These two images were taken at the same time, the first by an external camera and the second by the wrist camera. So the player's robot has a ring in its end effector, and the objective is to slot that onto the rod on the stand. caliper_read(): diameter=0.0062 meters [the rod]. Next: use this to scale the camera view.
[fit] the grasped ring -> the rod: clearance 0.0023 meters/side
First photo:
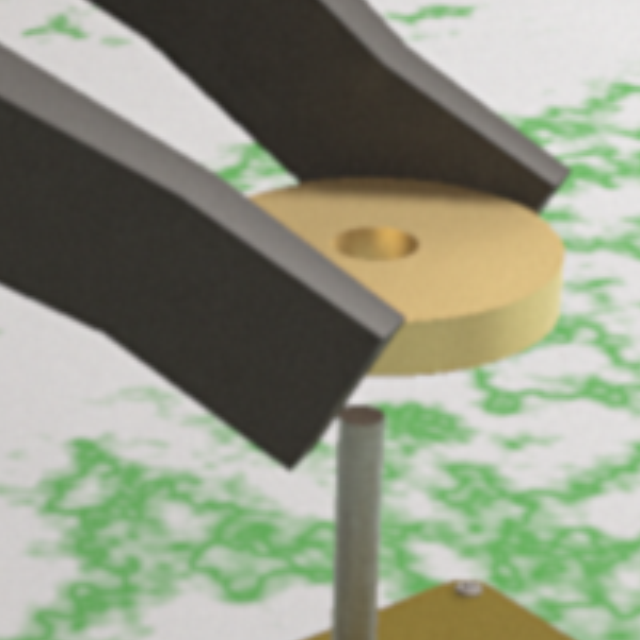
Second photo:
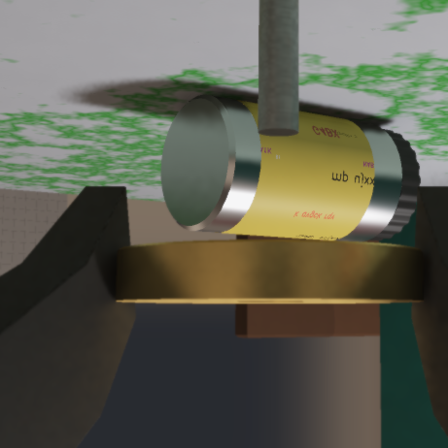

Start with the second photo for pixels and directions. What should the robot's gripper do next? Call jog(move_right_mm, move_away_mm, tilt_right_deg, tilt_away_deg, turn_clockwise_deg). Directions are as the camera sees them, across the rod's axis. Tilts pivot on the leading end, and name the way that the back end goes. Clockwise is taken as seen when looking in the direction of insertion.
jog(1.1, -1.6, 0, 0, 0)
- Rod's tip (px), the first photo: (361,414)
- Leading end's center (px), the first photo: (373,297)
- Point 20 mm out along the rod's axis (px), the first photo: (366,278)
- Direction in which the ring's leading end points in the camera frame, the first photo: [0.06, 0.90, 0.43]
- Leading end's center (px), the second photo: (270,251)
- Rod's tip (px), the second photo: (278,132)
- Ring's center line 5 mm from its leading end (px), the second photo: (270,284)
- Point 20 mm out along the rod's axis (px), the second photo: (277,263)
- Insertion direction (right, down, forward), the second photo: [0.00, -0.99, 0.13]
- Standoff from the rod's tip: 18.2 mm
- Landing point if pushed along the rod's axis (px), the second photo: (271,134)
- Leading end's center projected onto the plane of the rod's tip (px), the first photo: (368,421)
